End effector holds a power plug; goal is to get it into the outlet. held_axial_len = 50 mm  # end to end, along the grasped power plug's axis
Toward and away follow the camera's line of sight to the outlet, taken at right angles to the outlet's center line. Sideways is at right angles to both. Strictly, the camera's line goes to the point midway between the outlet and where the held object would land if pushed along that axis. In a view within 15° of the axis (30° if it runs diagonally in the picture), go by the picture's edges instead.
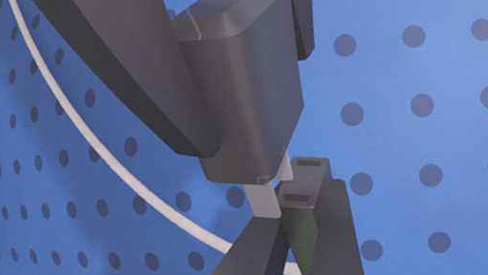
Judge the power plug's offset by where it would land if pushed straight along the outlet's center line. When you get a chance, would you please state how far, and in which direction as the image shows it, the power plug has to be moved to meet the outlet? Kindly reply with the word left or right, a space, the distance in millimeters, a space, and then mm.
right 7.8 mm

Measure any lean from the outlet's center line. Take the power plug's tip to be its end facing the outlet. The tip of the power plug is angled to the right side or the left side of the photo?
It is angled to the left side.

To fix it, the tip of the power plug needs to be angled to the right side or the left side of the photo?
It needs to be angled to the right side.

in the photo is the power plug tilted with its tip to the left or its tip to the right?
left

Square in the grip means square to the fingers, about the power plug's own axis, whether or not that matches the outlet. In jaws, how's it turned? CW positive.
-16°

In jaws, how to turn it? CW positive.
+16°

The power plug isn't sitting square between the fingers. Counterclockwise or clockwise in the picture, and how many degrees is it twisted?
Counterclockwise, 16°

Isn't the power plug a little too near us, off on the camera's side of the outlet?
Yes

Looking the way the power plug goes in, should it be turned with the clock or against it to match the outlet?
With it

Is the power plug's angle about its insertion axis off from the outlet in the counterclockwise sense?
Yes.
